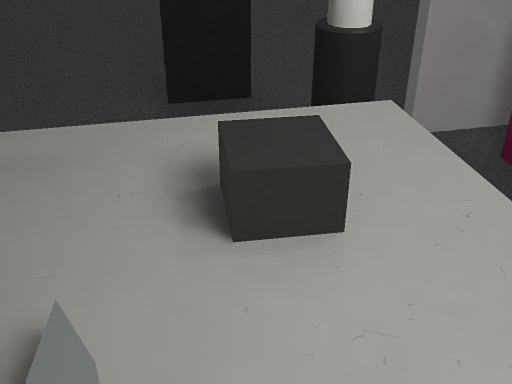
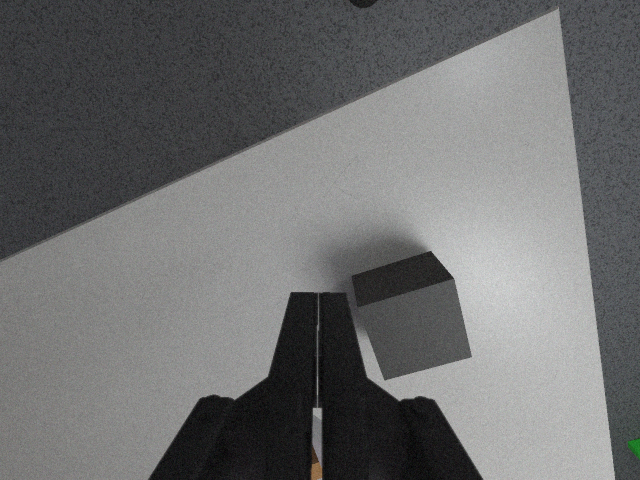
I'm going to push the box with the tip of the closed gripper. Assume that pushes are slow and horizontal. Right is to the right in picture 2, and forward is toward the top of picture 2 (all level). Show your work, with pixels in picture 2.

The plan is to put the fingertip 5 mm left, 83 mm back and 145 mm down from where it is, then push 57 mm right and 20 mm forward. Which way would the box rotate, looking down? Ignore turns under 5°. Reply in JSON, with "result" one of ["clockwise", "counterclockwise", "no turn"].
Center of mass: [408, 314]
Path: [313, 298] to [378, 277]
Looking along the push, its line passes 30 mm left of the center of mass.
Pushing on the left turns it clockwise.
Answer: {"result": "clockwise"}
